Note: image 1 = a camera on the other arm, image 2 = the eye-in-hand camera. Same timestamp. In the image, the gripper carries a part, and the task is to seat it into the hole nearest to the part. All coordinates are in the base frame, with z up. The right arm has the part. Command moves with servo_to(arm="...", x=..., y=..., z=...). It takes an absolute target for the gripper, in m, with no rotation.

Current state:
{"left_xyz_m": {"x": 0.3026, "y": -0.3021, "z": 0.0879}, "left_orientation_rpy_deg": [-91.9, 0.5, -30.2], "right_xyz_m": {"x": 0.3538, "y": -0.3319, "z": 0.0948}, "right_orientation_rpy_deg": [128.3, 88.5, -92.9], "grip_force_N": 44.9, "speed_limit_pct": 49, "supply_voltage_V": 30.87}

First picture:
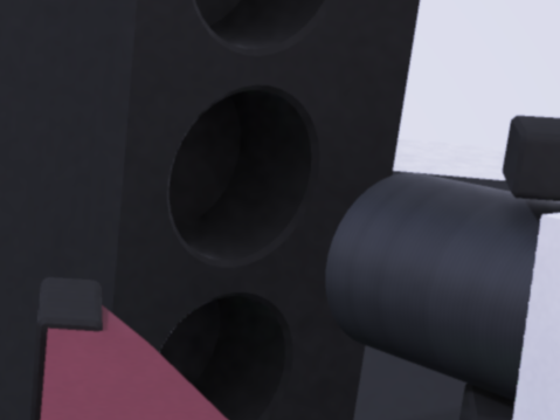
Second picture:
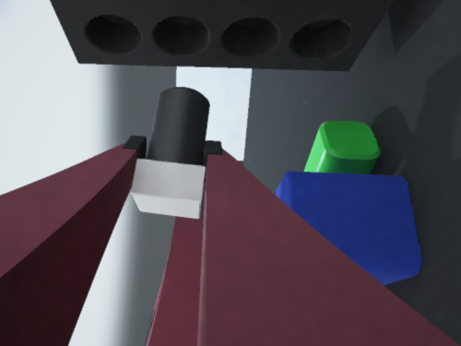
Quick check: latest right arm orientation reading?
[128.3, 88.5, -92.9]
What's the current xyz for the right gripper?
{"x": 0.3538, "y": -0.3319, "z": 0.0948}
